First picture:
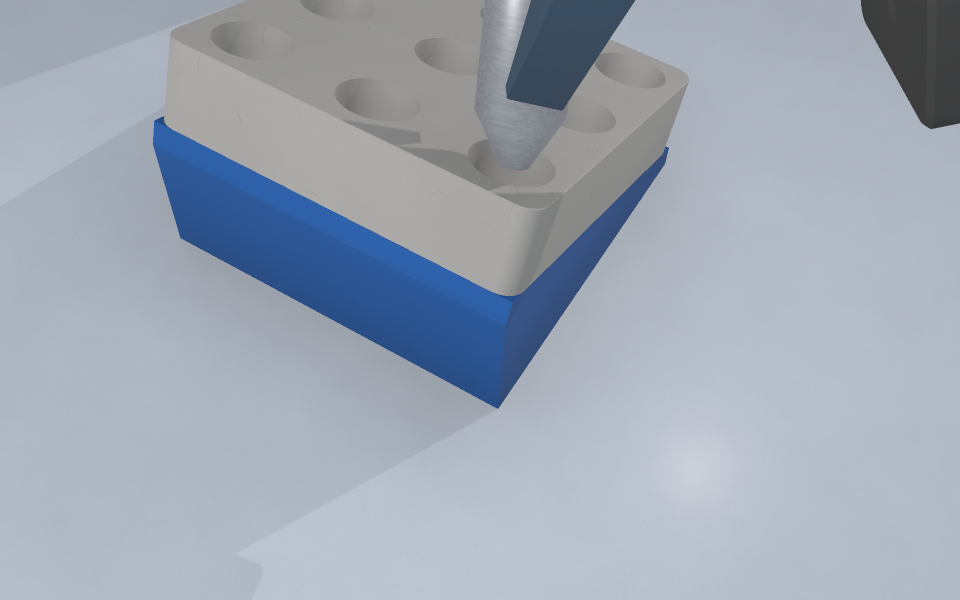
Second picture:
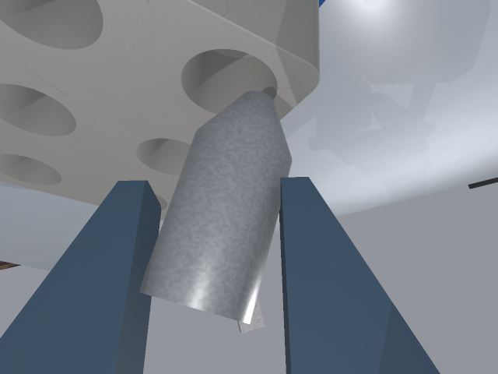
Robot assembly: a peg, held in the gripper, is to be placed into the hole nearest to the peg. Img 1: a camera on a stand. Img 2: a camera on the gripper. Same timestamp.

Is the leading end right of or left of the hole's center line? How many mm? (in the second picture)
7.6 mm right
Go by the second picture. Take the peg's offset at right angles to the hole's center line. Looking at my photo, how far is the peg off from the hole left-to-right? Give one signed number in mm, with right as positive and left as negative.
+7.6 mm
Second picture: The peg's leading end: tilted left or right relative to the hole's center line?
Right
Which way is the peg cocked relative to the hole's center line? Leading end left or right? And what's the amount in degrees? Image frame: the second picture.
11° right
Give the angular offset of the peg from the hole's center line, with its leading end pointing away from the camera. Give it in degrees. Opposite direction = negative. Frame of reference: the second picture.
-8
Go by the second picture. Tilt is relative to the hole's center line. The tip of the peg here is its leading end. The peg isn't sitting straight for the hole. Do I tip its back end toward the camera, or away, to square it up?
Toward
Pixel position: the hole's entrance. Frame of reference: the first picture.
[511, 162]
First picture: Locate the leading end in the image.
[514, 165]
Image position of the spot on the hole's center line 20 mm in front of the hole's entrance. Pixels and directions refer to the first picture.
[529, 96]
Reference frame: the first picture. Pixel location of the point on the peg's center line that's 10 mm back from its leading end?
[518, 128]
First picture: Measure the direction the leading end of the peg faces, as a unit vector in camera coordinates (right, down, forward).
[-0.09, 0.90, 0.43]
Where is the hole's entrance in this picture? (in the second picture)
[229, 86]
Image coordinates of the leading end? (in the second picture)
[258, 100]
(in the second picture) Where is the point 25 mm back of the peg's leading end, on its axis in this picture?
[230, 192]
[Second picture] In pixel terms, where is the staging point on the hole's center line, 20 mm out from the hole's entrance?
[221, 154]
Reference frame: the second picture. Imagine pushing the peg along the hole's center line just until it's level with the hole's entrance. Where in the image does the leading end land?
[259, 89]
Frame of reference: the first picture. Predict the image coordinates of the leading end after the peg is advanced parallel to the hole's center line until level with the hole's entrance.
[511, 176]
